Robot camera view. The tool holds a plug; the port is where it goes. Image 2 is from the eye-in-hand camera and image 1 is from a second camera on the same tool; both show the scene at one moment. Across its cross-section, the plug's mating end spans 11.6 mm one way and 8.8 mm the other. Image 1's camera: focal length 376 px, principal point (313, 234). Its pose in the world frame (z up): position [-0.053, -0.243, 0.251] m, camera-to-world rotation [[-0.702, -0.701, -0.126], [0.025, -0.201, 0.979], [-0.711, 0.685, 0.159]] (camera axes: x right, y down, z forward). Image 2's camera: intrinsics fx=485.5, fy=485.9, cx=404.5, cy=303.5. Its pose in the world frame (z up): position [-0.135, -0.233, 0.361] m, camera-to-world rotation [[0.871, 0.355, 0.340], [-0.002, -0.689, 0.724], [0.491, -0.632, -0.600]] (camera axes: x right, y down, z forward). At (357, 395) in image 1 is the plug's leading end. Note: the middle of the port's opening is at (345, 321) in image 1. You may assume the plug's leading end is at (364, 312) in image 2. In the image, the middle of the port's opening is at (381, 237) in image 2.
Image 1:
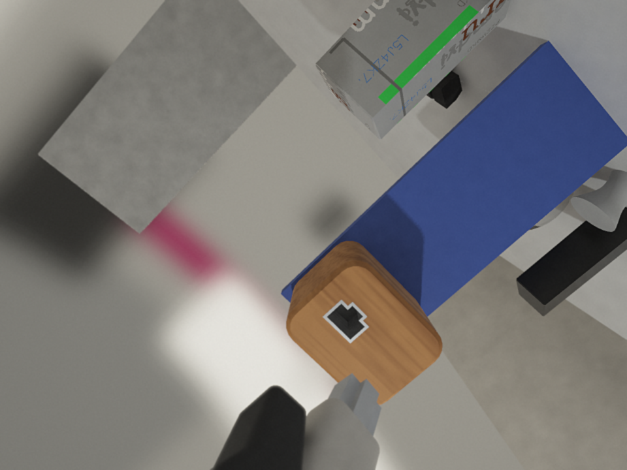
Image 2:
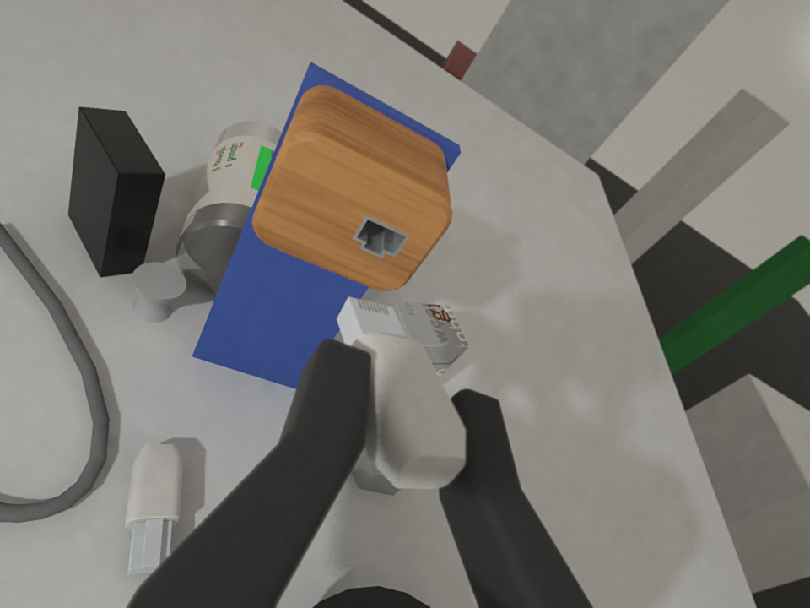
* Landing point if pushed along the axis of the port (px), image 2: (371, 224)
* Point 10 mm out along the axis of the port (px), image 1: (347, 334)
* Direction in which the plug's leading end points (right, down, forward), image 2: [-0.31, -0.61, 0.73]
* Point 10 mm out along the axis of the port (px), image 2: (379, 258)
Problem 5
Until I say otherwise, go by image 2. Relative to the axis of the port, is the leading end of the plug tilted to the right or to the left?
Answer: Left
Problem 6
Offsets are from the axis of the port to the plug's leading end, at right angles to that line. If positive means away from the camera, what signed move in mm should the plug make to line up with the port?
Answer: +4.1 mm
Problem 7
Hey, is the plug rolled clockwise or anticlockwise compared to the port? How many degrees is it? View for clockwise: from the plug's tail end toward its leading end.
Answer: Clockwise, 0.4°
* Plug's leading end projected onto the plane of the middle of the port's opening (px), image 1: (348, 334)
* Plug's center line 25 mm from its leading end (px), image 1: (329, 464)
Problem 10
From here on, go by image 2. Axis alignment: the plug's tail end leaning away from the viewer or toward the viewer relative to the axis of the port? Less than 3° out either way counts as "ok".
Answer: Toward
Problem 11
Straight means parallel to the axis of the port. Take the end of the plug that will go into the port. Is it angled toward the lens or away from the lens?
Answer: Away from the lens
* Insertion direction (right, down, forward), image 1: [0.03, -0.20, 0.98]
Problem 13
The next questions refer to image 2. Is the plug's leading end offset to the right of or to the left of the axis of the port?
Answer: Left
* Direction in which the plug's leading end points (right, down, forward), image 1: [0.34, -0.17, 0.93]
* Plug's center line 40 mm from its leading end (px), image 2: (423, 456)
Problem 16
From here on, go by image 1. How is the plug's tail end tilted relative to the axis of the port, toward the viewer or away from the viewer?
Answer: Toward
